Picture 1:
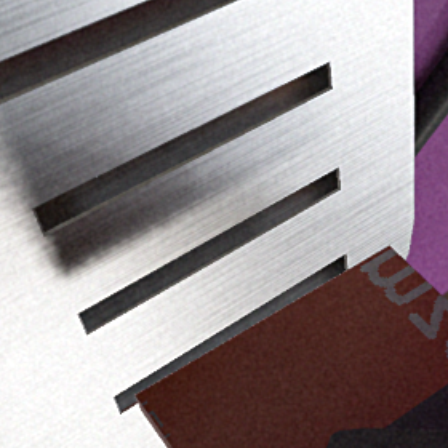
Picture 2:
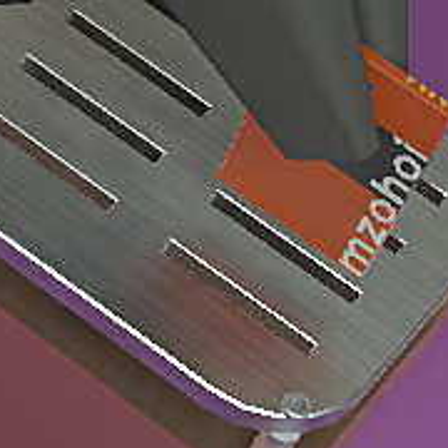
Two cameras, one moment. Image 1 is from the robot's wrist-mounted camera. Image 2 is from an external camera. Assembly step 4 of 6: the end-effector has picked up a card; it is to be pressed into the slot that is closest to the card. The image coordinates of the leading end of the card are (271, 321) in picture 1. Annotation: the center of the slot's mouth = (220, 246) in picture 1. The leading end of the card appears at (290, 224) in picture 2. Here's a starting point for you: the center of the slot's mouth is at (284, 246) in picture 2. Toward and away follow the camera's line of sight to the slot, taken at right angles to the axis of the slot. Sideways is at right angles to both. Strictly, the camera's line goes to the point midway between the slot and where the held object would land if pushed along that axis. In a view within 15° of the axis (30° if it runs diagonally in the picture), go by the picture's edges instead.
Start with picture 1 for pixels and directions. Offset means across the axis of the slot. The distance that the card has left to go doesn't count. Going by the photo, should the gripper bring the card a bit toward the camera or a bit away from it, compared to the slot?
A bit toward the camera, 2.5 mm.
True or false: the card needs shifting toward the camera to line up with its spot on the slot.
True
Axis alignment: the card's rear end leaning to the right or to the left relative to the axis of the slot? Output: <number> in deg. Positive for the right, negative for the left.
-0.5
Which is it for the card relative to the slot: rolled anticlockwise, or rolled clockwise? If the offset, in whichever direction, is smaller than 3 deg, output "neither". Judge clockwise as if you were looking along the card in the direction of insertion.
neither
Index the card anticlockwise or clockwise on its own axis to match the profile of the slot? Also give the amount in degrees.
1.0 deg anticlockwise
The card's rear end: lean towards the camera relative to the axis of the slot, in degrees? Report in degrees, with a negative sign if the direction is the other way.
2.0
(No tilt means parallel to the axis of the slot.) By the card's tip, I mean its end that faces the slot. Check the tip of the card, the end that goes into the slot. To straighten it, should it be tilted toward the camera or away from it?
Toward the camera
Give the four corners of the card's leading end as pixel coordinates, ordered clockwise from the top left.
(133, 393), (388, 244), (389, 260), (139, 409)
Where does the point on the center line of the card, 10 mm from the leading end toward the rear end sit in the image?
(342, 402)
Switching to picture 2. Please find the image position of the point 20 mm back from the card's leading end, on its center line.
(342, 124)
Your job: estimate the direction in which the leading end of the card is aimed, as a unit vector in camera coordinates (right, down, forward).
[-0.16, 0.50, 0.85]
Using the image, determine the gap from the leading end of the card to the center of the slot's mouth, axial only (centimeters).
0.74
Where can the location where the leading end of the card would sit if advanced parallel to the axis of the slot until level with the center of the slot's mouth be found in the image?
(273, 256)
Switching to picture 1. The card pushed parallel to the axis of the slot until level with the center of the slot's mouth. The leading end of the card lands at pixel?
(223, 267)
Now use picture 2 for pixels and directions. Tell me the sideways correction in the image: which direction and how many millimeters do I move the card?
Right, 0.7 mm
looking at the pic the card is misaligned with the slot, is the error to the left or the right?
to the left
